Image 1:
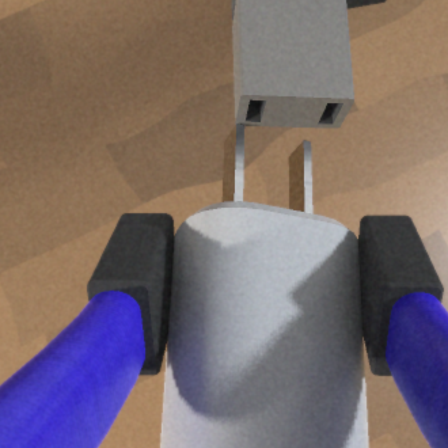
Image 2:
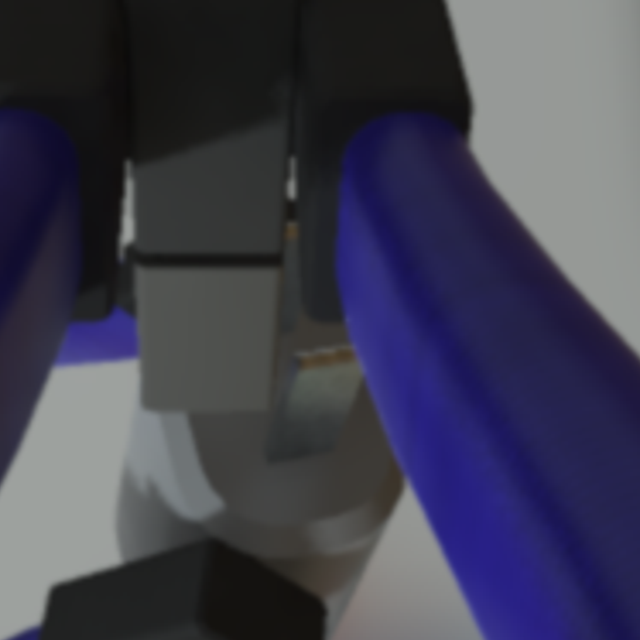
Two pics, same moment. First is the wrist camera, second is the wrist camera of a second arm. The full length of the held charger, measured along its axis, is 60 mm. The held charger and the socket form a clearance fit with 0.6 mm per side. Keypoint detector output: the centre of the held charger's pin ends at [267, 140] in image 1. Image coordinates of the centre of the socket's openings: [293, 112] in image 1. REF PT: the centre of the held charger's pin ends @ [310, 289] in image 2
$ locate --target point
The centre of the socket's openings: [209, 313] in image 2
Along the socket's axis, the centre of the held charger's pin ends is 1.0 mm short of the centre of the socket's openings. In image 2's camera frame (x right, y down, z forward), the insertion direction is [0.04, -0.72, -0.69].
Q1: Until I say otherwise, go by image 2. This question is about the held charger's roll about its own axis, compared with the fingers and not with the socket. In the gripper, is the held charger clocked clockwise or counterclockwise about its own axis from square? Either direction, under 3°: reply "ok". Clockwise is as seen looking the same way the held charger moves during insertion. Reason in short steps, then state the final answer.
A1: Across its tip, its midline runs from [275, 295] to [344, 283]
Square in the fingers, that would run from [274, 283] to [346, 296]
So it's rolled about 23° clockwise
Final answer: clockwise
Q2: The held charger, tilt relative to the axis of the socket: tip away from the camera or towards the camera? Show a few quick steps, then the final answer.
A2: Tip at [310, 289]
50 mm back along its center line: [232, 534]
If it were straight, that would be at [286, 563]
The difference has a component of 24.8 px away from the camera
At about 8.68 px/mm, that's 24.8 / 8.68 = 2.9 mm
Its rear end leans asin(2.9 / 50) = 3° that way, so its tip points towards the camera
Final answer: towards
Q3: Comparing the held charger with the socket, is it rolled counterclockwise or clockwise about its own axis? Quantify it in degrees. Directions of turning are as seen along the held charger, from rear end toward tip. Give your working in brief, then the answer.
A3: Across its tip, its midline runs from [275, 295] to [344, 283]
Matched to the socket, that would run from [274, 287] to [346, 292]
So it's rolled about 15° clockwise
Final answer: 15° clockwise
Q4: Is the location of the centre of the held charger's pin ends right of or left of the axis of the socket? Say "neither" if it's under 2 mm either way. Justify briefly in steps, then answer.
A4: Tip at [310, 289], socket at [209, 313]
Gap along the axis ≈ 1.0 mm
Pushed straight in, it lands at [311, 282]
Its miss has a component of 100.4 px right
Scale that way ≈ 11.84 px/mm
Offset = 100.4 / 11.84 = 8.5 mm
Final answer: right
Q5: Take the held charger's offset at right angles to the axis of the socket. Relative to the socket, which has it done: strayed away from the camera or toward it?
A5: away
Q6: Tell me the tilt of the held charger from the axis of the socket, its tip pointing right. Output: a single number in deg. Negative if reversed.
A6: +7
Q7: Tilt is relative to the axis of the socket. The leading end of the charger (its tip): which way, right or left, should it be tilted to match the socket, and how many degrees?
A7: Left, 7°
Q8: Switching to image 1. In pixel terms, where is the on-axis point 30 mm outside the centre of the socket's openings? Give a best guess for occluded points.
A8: [303, 289]
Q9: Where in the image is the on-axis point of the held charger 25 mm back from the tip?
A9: [266, 271]
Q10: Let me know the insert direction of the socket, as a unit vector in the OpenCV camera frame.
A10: [-0.05, -0.97, 0.24]
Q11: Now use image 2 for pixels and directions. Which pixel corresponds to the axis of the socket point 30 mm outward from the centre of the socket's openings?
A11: [206, 493]
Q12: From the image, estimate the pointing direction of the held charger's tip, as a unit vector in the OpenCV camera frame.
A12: [0.16, -0.67, -0.73]
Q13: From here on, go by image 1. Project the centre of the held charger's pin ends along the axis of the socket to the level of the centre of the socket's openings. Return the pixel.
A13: [267, 134]
